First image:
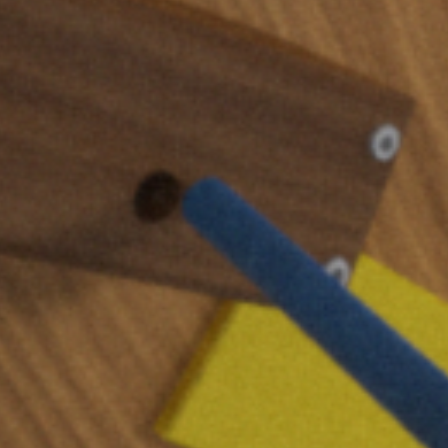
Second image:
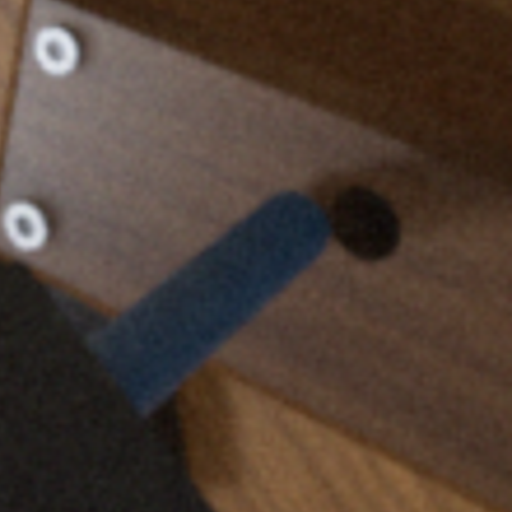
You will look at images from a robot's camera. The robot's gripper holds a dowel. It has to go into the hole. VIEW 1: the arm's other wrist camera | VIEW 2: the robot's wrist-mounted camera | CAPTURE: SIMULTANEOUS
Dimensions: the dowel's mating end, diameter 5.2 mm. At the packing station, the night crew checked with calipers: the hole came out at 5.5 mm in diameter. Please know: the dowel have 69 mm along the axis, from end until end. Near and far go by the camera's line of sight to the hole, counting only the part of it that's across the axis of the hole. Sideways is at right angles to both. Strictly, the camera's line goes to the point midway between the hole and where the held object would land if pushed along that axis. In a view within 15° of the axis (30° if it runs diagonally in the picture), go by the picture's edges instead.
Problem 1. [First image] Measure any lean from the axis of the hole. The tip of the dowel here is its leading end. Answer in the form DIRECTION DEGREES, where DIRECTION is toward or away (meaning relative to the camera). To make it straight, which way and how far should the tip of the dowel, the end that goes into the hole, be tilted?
toward 6

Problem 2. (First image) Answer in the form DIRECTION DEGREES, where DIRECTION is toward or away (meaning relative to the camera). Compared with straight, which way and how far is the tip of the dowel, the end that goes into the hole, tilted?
away 6

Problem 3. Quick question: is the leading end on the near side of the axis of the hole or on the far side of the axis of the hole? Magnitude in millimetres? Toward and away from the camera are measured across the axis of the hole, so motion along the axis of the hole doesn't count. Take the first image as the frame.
Far side, 4 mm

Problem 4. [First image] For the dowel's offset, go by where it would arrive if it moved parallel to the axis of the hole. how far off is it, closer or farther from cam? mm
farther, 4 mm

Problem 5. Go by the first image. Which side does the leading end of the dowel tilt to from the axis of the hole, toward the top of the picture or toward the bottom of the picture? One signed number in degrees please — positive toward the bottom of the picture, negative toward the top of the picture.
-5
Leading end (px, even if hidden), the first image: (202, 199)
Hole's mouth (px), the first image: (156, 197)
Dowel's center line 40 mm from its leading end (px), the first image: (427, 403)
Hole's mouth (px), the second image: (363, 224)
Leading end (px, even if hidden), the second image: (297, 224)
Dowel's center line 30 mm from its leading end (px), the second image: (140, 357)
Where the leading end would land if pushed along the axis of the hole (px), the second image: (308, 216)
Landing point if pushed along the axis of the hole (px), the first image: (192, 193)

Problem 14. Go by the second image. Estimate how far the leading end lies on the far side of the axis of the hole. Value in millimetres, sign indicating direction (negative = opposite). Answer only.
3

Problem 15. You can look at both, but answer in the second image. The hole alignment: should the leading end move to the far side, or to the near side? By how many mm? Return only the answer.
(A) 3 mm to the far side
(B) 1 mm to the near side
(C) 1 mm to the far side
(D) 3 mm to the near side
D
